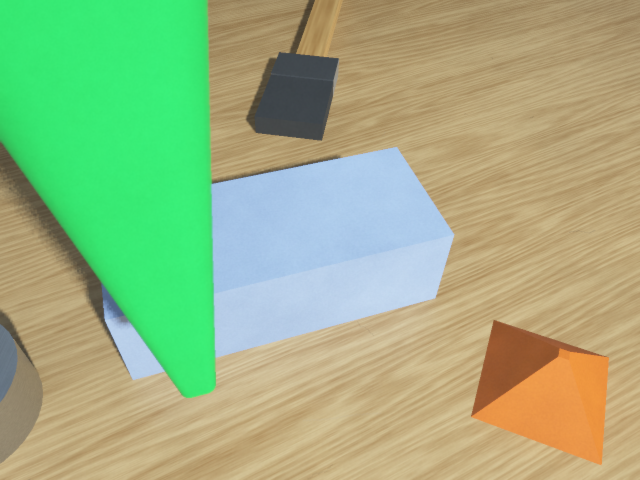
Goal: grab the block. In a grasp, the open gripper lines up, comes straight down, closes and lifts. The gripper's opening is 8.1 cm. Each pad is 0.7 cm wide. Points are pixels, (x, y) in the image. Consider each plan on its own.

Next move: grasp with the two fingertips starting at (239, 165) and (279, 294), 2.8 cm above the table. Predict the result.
A finger hits the block on the way in.

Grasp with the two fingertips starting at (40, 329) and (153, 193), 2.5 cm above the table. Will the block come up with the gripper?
No.

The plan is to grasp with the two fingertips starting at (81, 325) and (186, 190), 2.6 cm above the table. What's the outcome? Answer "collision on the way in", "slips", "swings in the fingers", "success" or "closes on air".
slips
